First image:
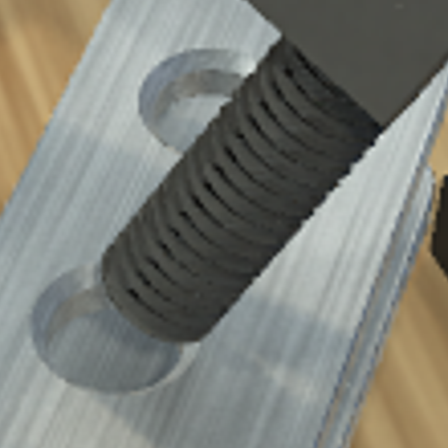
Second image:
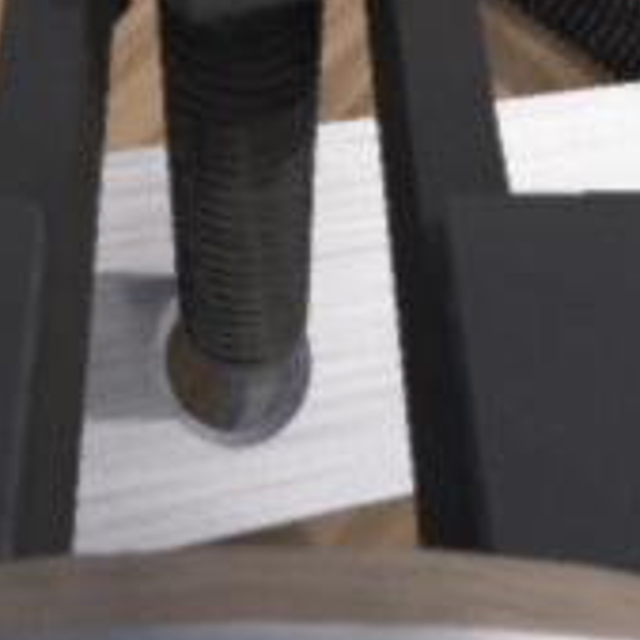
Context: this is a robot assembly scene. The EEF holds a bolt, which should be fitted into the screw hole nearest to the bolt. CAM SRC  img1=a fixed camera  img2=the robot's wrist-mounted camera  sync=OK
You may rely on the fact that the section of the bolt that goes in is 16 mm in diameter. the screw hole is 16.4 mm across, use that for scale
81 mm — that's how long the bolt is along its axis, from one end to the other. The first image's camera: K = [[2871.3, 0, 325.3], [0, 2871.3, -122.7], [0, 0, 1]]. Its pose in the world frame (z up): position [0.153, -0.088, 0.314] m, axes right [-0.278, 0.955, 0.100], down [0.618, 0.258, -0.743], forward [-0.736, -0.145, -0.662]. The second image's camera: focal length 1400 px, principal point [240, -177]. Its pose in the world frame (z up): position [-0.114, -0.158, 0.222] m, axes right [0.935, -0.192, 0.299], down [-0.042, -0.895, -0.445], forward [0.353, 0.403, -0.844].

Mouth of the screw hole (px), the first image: [116, 326]
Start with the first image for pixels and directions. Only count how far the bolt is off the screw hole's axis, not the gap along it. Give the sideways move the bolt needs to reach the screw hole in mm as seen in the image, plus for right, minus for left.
-4.2 mm
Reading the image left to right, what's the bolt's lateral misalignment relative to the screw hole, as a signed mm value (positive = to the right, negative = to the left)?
+4.2 mm
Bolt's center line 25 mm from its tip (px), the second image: [242, 189]
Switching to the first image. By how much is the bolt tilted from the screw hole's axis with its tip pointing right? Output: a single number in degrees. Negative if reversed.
-27
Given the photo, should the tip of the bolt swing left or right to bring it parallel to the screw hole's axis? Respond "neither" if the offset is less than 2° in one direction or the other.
Right
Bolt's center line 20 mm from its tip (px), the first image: [246, 185]
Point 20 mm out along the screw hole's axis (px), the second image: [287, 335]
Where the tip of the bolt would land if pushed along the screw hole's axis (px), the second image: [225, 321]
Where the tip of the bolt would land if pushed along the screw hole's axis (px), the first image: [152, 335]
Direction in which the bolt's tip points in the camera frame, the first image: [-0.54, 0.68, 0.49]
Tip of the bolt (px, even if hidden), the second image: [243, 312]
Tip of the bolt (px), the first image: [156, 293]
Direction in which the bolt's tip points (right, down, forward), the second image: [0.01, 0.76, 0.65]
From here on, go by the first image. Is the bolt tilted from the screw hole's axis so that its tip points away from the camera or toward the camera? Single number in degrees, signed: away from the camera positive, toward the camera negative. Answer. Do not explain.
-6
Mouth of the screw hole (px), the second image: [233, 357]
